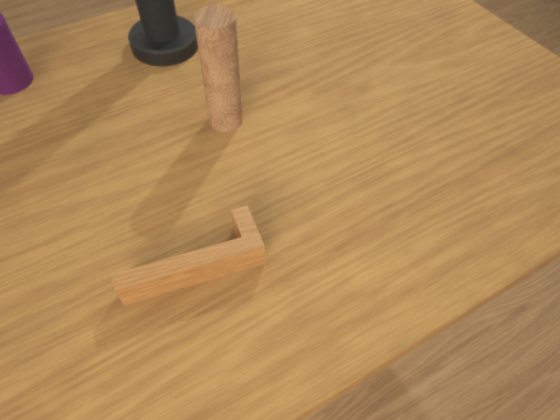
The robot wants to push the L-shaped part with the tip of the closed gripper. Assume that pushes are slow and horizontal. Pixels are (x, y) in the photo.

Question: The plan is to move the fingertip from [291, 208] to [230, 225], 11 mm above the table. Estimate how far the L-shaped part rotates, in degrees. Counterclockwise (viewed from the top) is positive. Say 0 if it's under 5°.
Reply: 15
